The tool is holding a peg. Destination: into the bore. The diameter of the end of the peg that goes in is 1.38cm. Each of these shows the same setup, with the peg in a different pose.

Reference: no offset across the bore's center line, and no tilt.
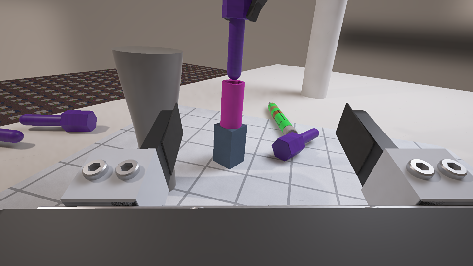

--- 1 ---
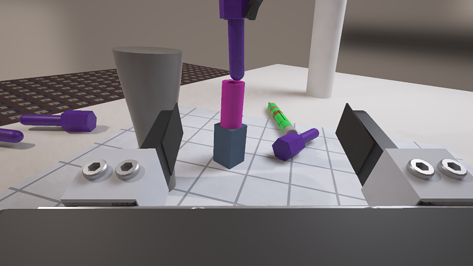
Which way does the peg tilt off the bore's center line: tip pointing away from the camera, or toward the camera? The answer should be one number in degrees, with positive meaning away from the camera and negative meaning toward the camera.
3

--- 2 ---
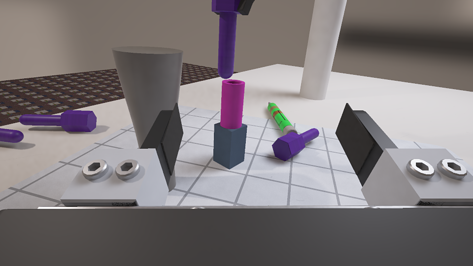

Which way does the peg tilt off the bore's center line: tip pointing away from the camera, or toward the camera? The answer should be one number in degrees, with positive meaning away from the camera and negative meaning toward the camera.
0

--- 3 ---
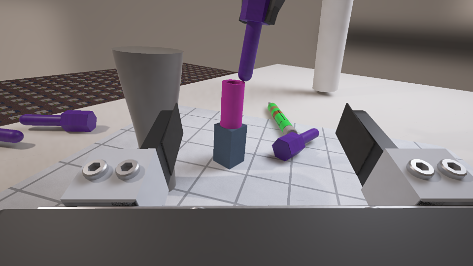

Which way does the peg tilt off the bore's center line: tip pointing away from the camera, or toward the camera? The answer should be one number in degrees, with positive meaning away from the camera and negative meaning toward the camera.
-2
